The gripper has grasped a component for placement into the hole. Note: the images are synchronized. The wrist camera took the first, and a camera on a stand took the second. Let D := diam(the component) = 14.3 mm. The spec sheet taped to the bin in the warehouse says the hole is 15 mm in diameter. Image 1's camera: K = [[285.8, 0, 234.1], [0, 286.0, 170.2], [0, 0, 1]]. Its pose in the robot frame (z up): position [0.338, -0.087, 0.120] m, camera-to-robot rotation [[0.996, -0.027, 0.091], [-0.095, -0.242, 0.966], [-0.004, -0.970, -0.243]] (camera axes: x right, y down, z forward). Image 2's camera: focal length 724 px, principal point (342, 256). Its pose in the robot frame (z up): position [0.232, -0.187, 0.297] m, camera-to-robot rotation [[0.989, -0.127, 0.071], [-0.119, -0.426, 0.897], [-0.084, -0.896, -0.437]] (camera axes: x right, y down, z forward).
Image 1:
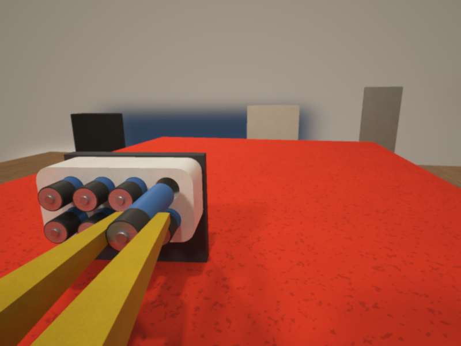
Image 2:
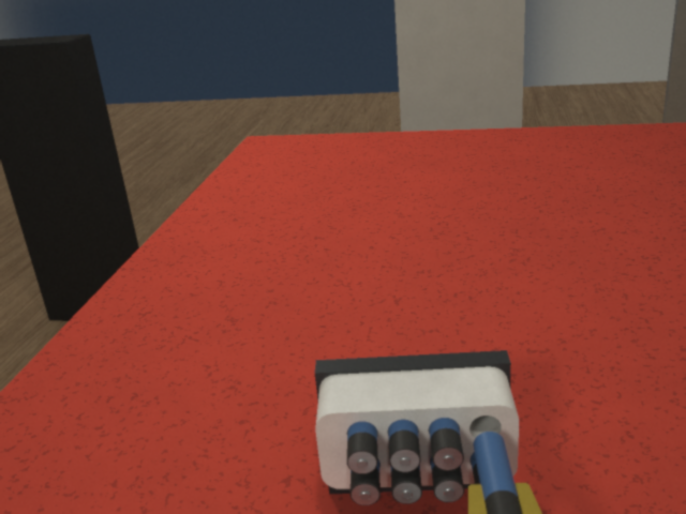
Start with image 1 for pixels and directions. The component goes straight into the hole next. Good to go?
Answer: Yes. It's lined up and straight, so slide it straight in.
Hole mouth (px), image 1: (167, 189)
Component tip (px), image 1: (161, 195)
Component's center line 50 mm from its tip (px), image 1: (122, 237)
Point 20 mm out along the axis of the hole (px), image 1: (156, 201)
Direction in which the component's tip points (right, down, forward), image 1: [0.06, -0.24, 0.97]
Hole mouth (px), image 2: (485, 428)
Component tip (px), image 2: (488, 443)
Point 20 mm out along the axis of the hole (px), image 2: (491, 457)
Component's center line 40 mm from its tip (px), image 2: (502, 508)
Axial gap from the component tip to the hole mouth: 10 mm
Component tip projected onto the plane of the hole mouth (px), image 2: (485, 428)
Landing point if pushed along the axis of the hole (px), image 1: (167, 189)
